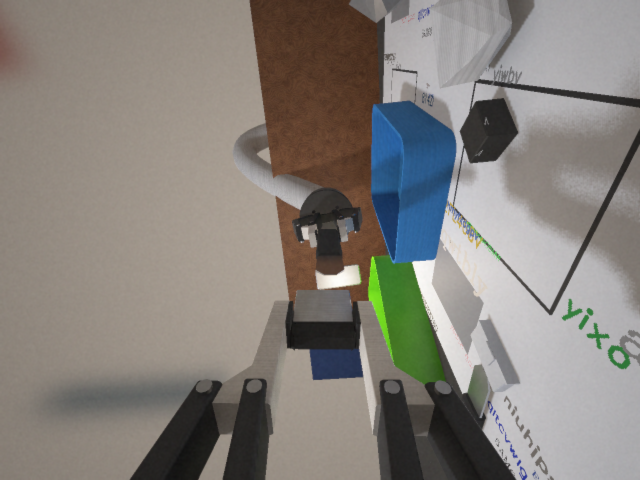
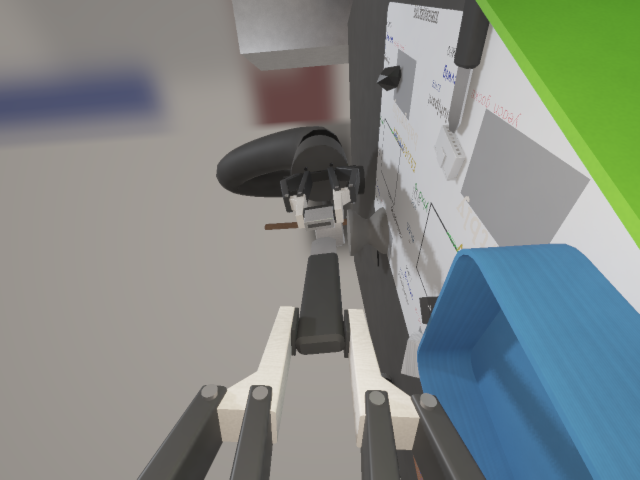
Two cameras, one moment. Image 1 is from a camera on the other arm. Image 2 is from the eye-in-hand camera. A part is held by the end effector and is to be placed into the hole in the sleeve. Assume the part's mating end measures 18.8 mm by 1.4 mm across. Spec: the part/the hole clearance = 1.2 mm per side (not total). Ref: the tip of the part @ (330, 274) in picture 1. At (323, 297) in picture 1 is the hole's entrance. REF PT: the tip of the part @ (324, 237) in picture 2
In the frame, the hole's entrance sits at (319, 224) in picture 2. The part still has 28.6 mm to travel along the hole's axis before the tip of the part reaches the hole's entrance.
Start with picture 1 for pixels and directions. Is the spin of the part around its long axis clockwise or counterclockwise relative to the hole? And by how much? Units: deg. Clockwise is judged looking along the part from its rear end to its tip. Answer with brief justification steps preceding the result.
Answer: Across its tip, its midline runs from (323, 275) to (337, 274)
Matched to the hole, that would run from (323, 274) to (337, 274)
So it's rolled about 1° clockwise
So: Clockwise, 1°

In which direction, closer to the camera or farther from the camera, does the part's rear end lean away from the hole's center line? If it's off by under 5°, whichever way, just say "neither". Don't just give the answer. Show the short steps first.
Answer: Tip at (330, 274)
50 mm back along its center line: (329, 252)
If it were straight, that would be at (328, 242)
The difference has a component of 10.0 px farther from the camera
At about 1.15 px/mm, that's 10.0 / 1.15 = 8.7 mm
Its rear end leans asin(8.7 / 50) = 10° that way, so its tip points closer to the camera
So: Farther

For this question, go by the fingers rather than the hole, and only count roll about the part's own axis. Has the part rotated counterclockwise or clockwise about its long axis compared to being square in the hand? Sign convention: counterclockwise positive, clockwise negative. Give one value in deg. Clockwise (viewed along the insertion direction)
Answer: 10

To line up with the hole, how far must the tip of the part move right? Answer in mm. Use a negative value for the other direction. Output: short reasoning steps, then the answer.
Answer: Tip at (330, 274), hole at (323, 297)
Gap along the axis ≈ 28.6 mm
Pushed straight in, it lands at (331, 302)
Its miss has a component of 8.5 px right
Scale that way ≈ 1.91 px/mm
Offset = 8.5 / 1.91 = 4.5 mm
So: -4.5

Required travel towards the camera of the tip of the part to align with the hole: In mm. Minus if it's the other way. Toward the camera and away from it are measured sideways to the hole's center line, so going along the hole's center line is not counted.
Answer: 3.5

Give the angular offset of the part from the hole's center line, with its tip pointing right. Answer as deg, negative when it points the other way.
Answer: 0
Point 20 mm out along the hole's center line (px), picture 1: (323, 277)
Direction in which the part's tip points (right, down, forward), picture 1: [-0.01, 0.24, -0.97]
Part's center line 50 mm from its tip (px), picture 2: (323, 266)
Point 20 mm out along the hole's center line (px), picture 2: (319, 236)
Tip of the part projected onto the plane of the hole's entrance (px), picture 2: (323, 220)
